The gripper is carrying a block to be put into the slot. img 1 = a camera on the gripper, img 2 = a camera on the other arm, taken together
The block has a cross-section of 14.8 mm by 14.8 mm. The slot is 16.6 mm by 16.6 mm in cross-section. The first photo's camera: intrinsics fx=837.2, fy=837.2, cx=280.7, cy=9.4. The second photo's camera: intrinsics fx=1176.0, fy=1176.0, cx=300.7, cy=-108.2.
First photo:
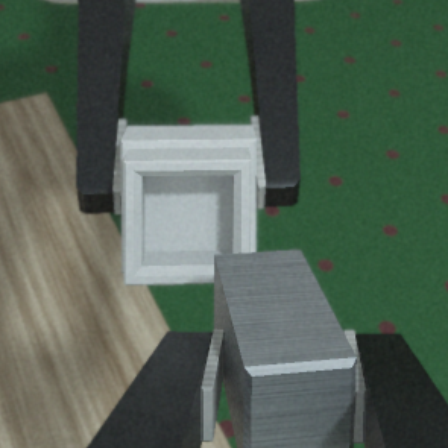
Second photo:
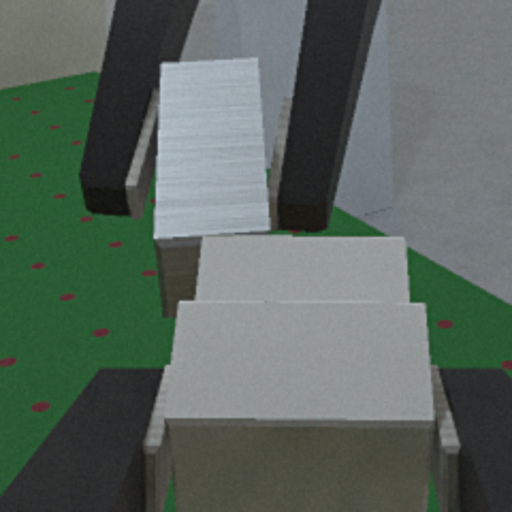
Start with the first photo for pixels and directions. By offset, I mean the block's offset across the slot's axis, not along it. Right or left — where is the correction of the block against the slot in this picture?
Left
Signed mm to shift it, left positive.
11.5 mm
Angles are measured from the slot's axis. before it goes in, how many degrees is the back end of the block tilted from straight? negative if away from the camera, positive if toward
-3°
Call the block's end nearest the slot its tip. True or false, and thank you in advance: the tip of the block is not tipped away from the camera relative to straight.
True
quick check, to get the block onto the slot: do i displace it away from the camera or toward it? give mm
toward the camera, 9.6 mm
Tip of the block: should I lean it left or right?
Right.
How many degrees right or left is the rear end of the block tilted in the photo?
6° right.
